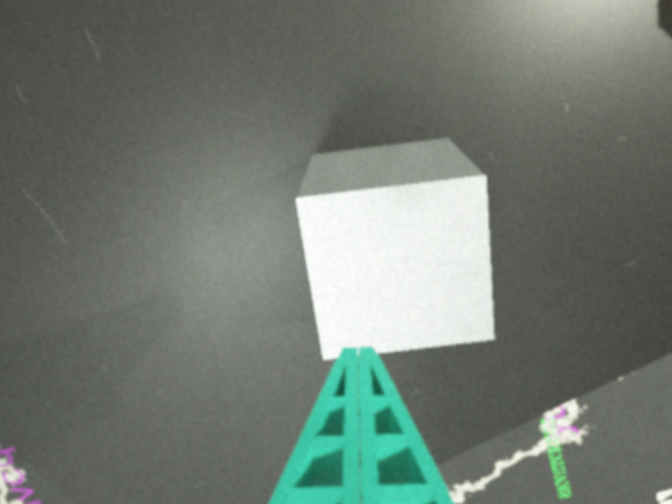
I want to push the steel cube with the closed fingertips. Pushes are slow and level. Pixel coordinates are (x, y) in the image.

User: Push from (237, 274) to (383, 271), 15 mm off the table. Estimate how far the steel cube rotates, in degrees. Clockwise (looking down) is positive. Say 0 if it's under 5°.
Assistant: -34

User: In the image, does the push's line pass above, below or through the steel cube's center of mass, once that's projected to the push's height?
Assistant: Below it

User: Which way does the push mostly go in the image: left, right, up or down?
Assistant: right
